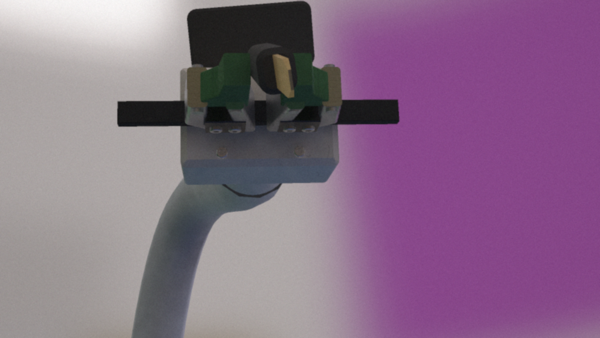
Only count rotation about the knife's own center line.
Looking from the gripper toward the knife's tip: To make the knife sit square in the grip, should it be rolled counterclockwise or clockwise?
Counterclockwise
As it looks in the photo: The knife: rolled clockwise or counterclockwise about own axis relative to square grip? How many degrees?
8 degrees counterclockwise
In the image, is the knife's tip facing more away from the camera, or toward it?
Toward
